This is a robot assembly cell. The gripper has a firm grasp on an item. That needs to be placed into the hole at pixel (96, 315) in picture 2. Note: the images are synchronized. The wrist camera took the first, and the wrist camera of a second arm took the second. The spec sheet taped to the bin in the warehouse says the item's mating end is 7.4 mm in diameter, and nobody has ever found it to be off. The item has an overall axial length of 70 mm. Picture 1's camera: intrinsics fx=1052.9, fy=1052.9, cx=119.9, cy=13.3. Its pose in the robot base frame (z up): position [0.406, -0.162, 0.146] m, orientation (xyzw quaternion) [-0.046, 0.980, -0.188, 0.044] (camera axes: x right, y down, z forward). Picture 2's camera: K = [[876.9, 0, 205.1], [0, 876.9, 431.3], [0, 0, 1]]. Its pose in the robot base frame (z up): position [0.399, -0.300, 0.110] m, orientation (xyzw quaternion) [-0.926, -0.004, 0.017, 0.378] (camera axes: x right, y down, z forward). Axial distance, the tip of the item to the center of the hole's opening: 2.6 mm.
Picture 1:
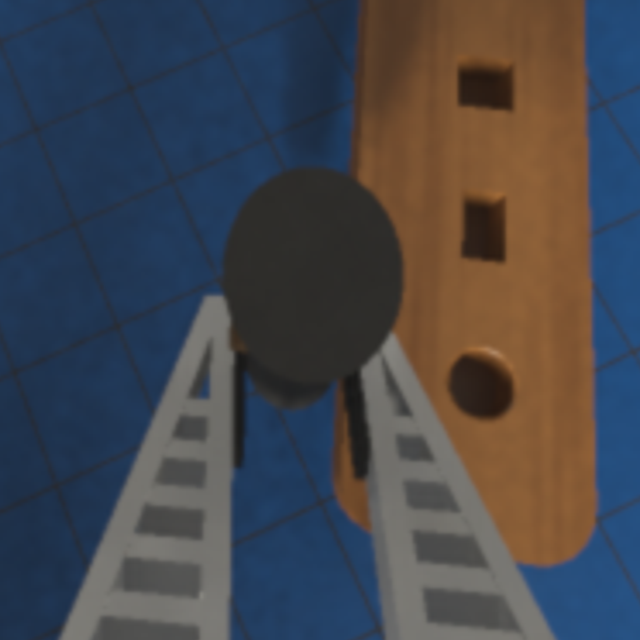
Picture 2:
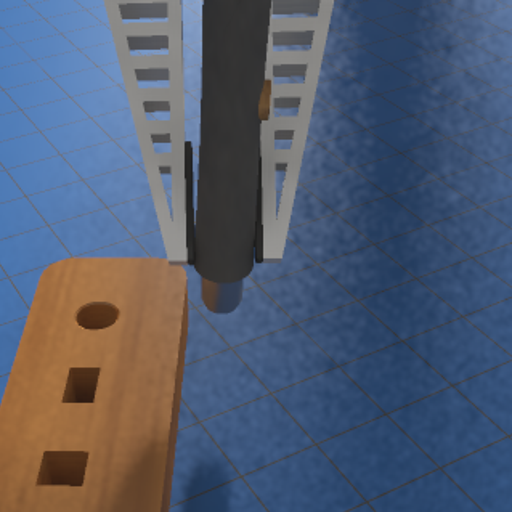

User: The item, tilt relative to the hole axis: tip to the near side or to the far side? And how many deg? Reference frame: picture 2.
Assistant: 0°
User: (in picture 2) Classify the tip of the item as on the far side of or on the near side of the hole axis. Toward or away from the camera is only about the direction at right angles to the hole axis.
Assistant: near side
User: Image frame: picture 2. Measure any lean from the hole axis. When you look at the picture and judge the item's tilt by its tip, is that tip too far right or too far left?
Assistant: The tip is too far left.
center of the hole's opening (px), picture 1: (482, 383)
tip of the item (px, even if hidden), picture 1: (289, 356)
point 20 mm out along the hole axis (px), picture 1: (530, 374)
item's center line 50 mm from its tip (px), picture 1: (302, 309)
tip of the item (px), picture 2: (221, 304)
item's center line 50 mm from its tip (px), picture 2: (236, 18)
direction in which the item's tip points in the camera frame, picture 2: [-0.03, 0.70, 0.71]
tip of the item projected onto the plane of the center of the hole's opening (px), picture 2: (221, 315)
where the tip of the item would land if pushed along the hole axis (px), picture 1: (287, 358)
